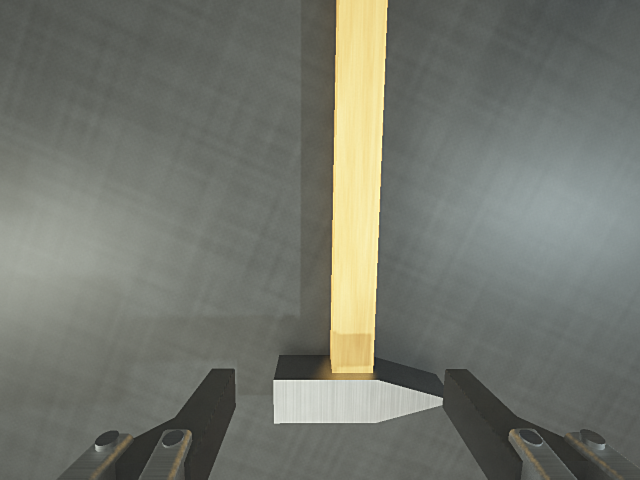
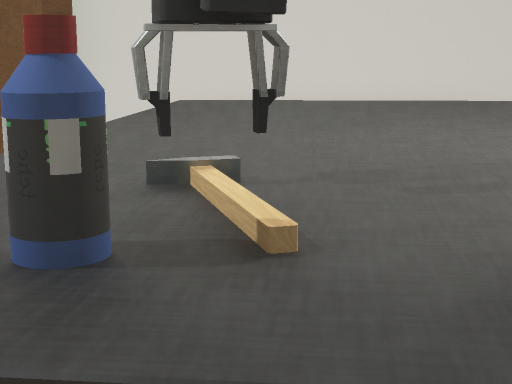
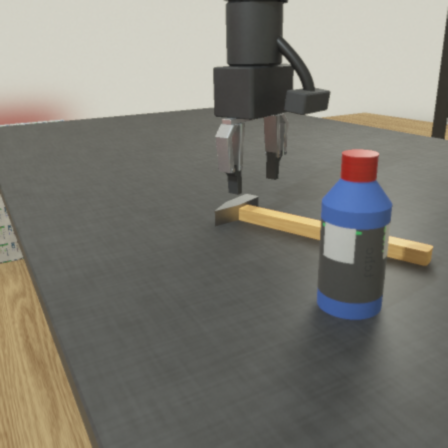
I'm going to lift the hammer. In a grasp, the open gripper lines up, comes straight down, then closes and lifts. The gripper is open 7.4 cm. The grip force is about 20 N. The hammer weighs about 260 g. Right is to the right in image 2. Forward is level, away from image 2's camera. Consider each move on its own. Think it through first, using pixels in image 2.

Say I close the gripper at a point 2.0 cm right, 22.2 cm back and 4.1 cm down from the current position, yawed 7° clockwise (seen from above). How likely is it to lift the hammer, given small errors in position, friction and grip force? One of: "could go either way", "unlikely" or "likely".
Open fingertips: (163, 251) and (291, 245)
Their height above the table: 0.3 cm
Way in: a finger hits the hammer at (289, 222).
Answer: unlikely

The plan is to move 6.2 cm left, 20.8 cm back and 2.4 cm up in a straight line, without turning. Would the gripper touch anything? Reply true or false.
Path of the gripper's tip: (212, 133) to (84, 131)
Height above the table: 4.5 cm to 6.9 cm
After 18.9 cm, a finger hits the bottle at (40, 88).
Answer: true

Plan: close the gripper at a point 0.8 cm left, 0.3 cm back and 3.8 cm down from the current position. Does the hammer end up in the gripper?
Open fingertips: (161, 180) and (246, 176)
Their height above the table: 0.7 cm
Way in: clear.
The fingers overlap it by 0.9 cm from their tips.
Width at the pads: 1.8 cm
Once gripped, the pads press on it head-on.
Weight: about 260 g
Center of mass: (206, 174), 0.3 cm horizontally from the middle of where it's gripped
The pads can hold that.
Answer: Yes.
